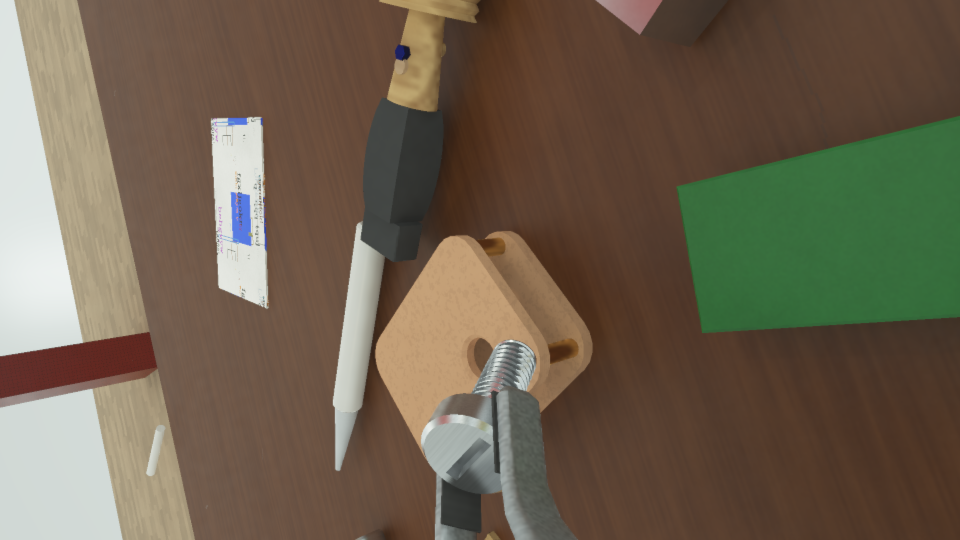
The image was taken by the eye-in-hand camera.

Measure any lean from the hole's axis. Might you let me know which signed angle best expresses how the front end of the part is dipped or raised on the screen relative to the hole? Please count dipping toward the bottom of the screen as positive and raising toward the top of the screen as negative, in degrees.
-29°
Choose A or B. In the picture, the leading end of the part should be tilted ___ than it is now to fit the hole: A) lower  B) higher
A
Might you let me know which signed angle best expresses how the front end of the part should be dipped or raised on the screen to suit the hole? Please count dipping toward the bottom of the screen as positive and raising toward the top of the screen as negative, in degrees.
+29°
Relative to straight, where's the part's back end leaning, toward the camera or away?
It's leaning toward the camera.
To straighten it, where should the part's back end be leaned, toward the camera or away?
It should be leaned away from the camera.
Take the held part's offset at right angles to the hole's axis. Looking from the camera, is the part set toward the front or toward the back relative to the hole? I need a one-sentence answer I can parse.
It is set toward the front.
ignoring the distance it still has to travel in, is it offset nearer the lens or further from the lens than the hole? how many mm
nearer the lens, 26.3 mm
